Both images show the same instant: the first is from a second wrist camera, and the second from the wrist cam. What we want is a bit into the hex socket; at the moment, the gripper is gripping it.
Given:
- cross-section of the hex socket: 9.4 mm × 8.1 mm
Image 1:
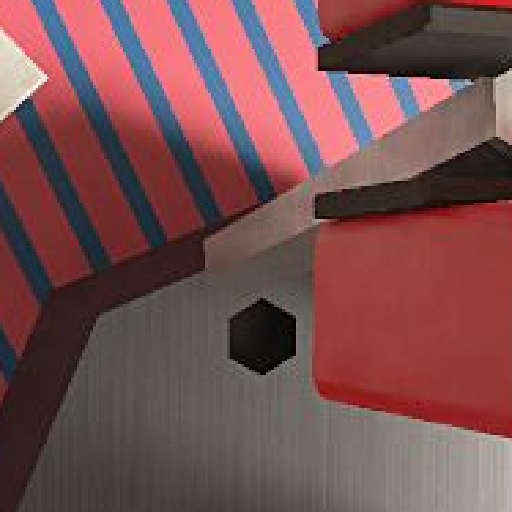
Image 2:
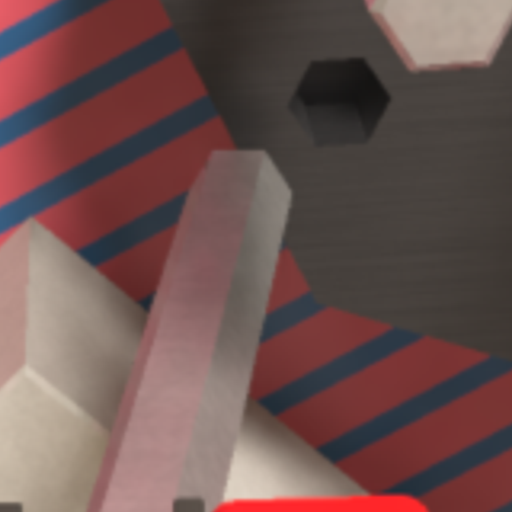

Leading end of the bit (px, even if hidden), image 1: [237, 260]
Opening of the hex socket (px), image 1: [262, 337]
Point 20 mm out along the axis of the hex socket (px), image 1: [311, 354]
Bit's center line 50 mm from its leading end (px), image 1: [377, 190]
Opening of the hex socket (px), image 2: [339, 102]
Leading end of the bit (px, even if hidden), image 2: [241, 189]
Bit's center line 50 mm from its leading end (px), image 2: [161, 480]
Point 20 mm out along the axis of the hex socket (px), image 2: [365, 187]
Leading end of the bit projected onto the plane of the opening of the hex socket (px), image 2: [236, 161]
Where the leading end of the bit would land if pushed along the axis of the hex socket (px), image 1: [222, 257]

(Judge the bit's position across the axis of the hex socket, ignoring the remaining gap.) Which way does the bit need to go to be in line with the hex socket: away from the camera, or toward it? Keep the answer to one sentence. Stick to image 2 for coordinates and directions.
It needs to go toward the camera.

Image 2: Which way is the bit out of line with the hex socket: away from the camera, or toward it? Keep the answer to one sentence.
It is out of line away from the camera.

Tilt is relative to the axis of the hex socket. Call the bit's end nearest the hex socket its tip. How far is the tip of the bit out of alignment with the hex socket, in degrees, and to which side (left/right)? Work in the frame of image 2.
10 degrees, right

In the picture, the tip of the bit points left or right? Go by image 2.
right

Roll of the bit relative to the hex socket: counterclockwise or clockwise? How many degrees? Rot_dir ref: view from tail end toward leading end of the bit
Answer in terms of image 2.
Clockwise, 2°

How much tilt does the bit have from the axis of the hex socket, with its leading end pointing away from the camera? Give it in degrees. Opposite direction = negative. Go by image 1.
+3

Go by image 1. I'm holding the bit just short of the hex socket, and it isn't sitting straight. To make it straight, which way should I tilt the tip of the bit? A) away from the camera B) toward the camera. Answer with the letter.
B
